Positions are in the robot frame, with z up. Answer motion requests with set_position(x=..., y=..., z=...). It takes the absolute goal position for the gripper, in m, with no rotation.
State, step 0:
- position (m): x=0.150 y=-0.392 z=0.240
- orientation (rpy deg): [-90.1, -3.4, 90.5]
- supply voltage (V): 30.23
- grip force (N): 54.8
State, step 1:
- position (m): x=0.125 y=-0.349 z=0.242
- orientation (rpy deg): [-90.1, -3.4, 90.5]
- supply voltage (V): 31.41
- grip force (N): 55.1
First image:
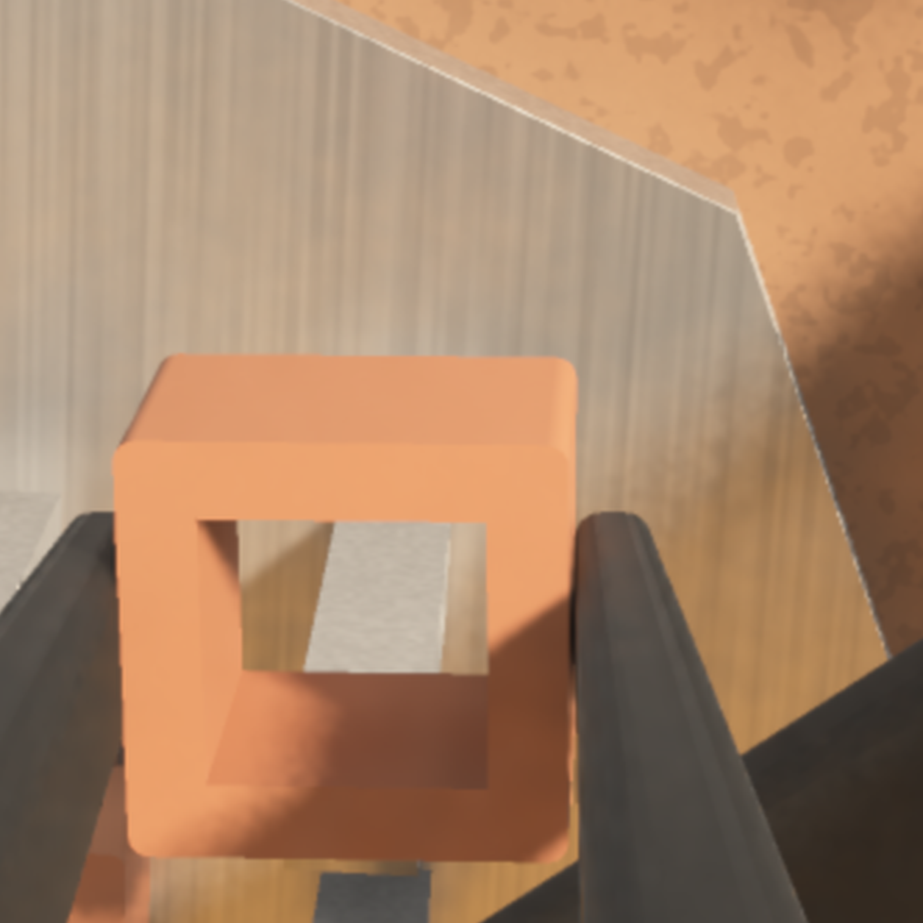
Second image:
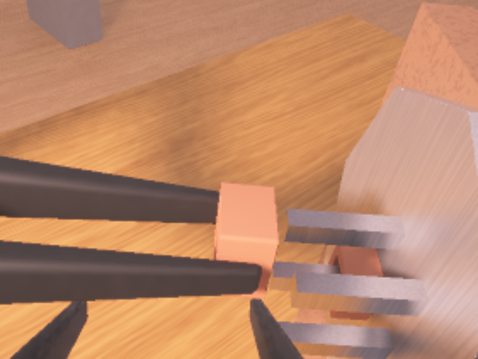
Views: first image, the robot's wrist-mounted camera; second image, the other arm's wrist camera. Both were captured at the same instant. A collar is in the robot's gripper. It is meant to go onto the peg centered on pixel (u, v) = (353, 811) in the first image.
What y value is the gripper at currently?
-0.349 m
